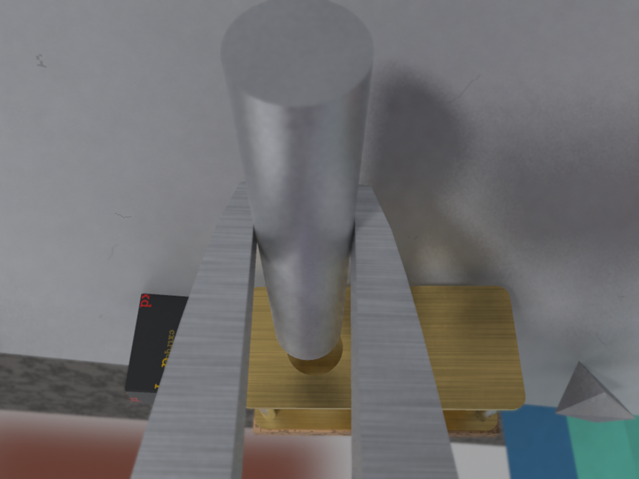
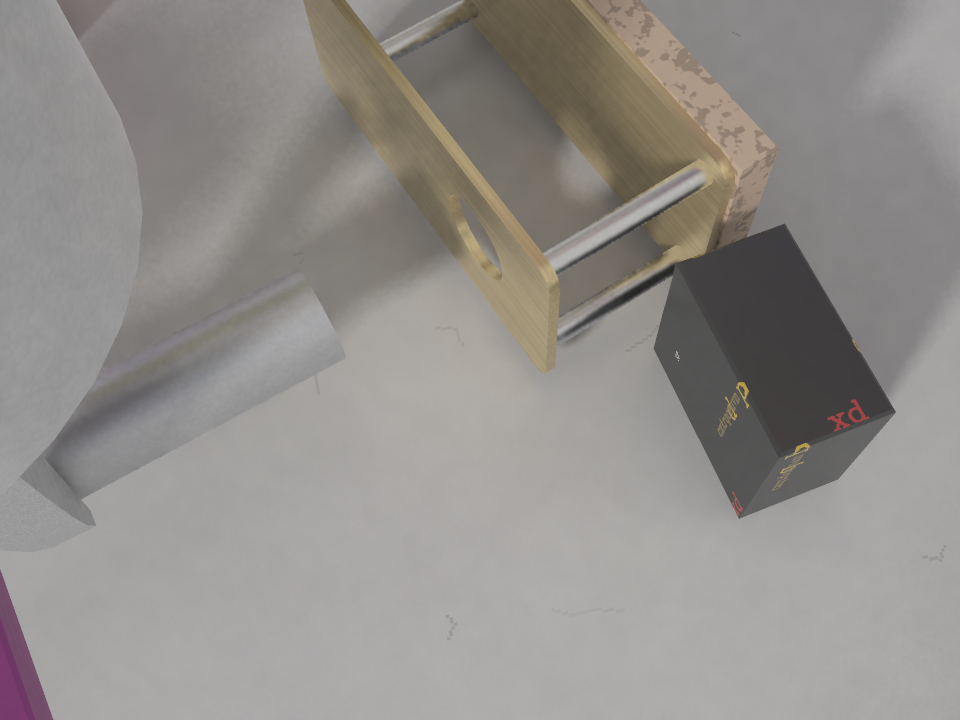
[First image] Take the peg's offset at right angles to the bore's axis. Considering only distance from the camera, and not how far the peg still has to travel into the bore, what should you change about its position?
Move it farther from the camera
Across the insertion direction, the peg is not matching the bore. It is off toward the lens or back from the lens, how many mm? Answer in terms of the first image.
Toward the lens, 4.5 mm.
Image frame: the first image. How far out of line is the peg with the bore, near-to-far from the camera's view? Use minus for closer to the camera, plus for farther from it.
-4.5 mm
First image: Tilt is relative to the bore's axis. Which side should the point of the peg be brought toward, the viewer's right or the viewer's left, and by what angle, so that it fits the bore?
The viewer's right, 3°
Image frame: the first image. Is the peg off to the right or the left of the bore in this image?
The left
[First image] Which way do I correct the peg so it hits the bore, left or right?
right
